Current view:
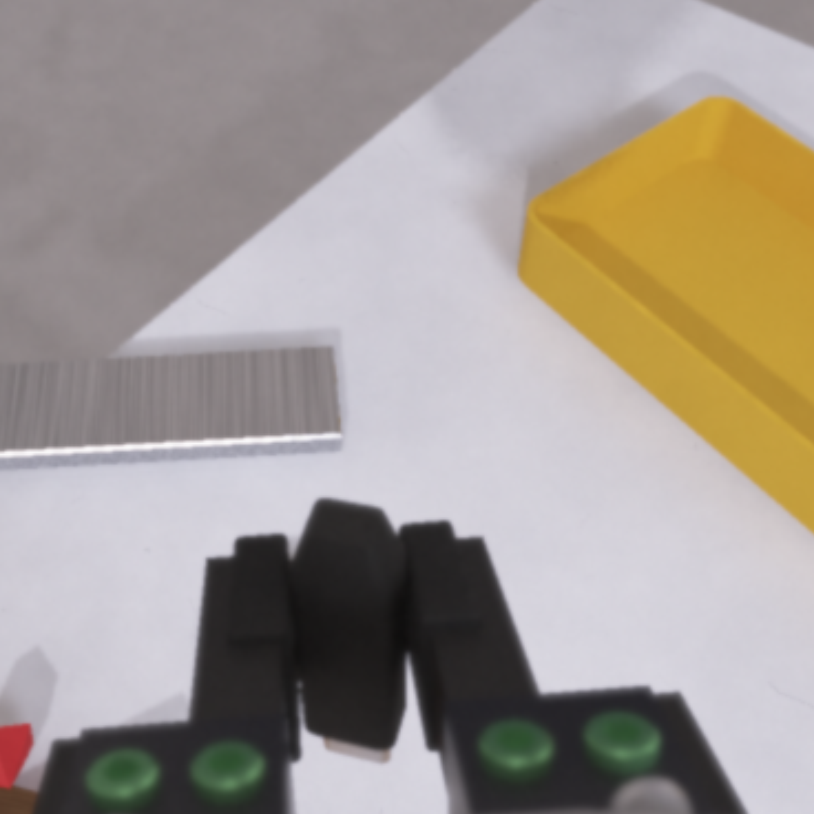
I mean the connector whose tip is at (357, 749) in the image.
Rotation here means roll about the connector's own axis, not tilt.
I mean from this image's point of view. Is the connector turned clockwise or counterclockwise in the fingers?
clockwise

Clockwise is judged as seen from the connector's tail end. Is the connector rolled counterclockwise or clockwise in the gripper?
clockwise

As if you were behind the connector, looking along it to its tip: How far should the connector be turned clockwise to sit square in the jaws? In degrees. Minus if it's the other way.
-20

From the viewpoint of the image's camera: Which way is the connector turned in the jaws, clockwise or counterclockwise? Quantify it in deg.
20° clockwise
